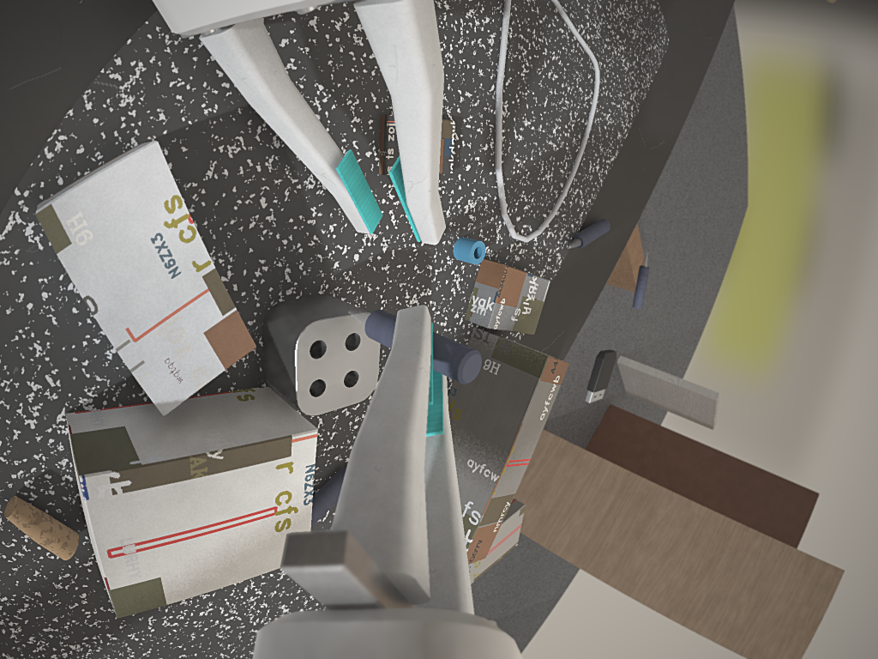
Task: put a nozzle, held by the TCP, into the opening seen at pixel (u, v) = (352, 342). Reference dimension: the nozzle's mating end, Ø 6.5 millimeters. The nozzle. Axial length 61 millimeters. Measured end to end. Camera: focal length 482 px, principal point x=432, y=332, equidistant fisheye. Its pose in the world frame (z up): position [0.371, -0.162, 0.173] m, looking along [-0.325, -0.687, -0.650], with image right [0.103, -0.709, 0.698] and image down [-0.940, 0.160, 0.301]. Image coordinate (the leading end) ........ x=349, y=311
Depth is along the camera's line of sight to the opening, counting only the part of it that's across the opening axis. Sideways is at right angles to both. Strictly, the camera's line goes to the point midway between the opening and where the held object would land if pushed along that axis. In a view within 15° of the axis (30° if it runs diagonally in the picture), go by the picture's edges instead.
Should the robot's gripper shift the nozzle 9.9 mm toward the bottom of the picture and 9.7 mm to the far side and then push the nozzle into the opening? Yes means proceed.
No. Swing the nozzle's rear end 2.1 degrees to the near side, pivoting on its leading end. Then make that move, and slide it straight in.

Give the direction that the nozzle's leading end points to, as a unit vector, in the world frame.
[0.02, 0.03, -1.00]

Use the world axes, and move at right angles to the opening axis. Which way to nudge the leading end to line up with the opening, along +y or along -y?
-y

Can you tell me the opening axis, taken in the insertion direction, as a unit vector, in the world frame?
[0.00, 0.00, -1.00]

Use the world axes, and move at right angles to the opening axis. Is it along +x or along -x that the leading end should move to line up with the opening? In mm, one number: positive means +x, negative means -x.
-13.5

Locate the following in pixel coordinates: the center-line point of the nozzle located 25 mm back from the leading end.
x=392, y=331

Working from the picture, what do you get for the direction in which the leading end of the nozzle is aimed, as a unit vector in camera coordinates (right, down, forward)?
[-0.72, -0.31, 0.62]
